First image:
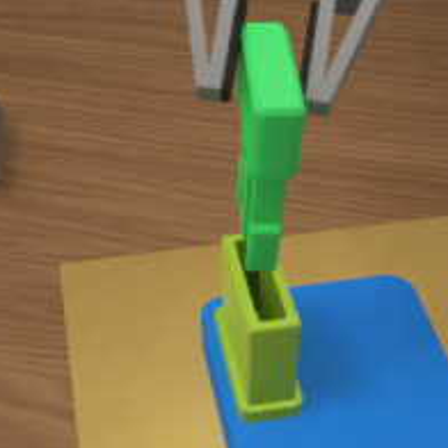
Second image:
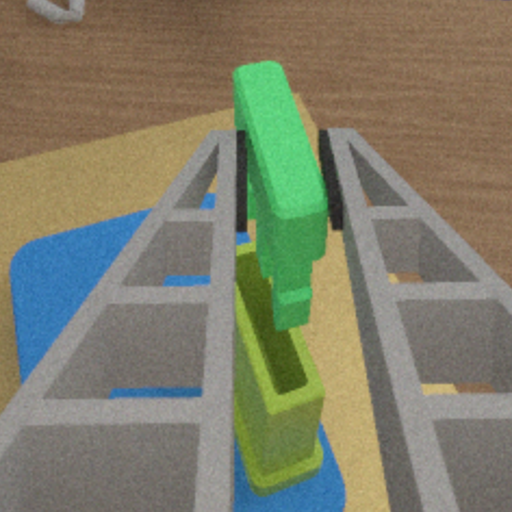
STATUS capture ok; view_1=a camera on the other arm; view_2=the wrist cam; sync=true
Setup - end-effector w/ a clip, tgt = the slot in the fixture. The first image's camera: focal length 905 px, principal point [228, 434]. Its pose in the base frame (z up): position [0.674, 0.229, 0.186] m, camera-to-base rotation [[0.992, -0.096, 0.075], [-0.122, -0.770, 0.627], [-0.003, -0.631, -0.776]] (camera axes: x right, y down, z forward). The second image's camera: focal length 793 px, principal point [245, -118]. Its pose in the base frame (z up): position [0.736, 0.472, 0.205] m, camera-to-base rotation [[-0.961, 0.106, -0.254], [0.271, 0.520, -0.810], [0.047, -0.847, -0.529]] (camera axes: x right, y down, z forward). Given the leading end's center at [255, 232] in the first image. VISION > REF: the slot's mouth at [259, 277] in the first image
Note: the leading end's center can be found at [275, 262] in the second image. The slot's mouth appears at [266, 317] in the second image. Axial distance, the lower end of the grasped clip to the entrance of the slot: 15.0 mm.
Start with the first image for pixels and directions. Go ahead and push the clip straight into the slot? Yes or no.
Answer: No. Swing the clip's rear end 3.3 deg left, pivoting on its leading end. Roll it 6.5 deg counterclockwise, as seen from its rear end. Shift the clip 1.2 mm right and 2.2 mm away from the camera. Then slide it straight in.
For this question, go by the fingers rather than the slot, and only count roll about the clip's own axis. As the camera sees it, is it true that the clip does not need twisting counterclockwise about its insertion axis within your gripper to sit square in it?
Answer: Yes
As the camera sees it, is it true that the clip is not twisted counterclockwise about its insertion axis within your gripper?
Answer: No
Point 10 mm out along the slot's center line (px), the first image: [260, 244]
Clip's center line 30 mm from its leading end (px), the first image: [267, 107]
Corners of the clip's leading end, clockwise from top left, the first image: [236, 196], [264, 196], [276, 270], [246, 271]
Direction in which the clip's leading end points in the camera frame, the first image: [-0.05, 0.63, 0.77]
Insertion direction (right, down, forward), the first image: [0.00, 0.63, 0.78]
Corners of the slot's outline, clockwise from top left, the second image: [227, 258], [257, 249], [309, 384], [276, 396]
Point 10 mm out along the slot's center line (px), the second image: [269, 289]
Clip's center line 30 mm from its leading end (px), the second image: [276, 162]
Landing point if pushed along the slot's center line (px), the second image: [270, 306]
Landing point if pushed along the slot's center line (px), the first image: [254, 284]
